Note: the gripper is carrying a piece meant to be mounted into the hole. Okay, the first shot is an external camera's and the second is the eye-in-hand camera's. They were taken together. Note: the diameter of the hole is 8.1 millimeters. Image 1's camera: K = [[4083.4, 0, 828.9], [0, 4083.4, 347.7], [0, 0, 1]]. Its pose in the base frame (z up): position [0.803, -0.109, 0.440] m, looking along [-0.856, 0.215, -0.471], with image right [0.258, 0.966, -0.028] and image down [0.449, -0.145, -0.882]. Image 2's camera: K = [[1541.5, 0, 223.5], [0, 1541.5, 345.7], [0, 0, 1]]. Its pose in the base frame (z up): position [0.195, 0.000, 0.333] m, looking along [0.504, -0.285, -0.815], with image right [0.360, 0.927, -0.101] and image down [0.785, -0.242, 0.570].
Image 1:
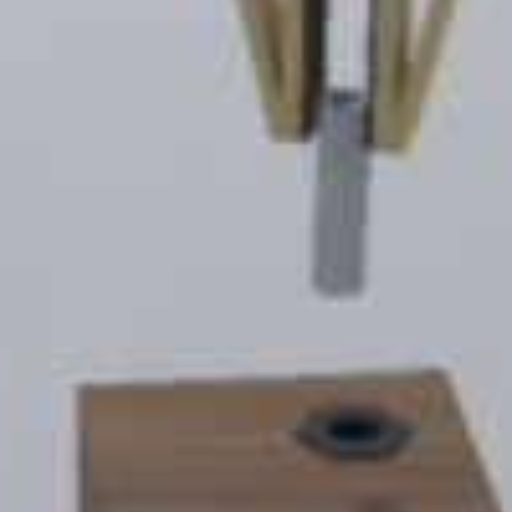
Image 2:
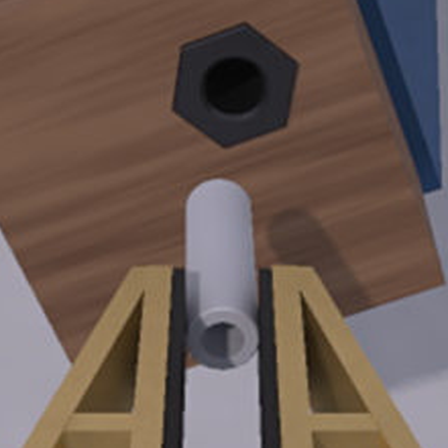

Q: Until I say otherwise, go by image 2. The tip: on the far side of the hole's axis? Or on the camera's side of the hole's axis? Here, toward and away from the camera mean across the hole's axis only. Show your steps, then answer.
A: Image 2: tip at [218, 208], hole at [234, 89]
Image 1: tip at [337, 286], hole at [353, 428]
Let g be the gap along the axis, d the offset away from image 2's camera, and s the offset to the right in image 2
s ≈ -2.4 mm
In image 2 it looks 14.1 mm out along the axis: 0.39 g + 0.92 d + 0.01 s = 14.1
In image 1 it looks 20.4 mm out along the axis: 0.88 g - 0.46 d - 0.08 s = 20.4
Solving: g = 25.4 mm, d = 4.6 mm
So: far side
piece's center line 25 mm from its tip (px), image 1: [344, 127]
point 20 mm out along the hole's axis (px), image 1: [358, 307]
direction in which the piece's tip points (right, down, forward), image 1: [-0.09, 0.89, 0.44]
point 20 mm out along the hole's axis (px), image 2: [236, 154]
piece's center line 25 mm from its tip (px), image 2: [221, 316]
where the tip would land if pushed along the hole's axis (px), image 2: [217, 121]
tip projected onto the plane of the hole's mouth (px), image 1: [332, 440]
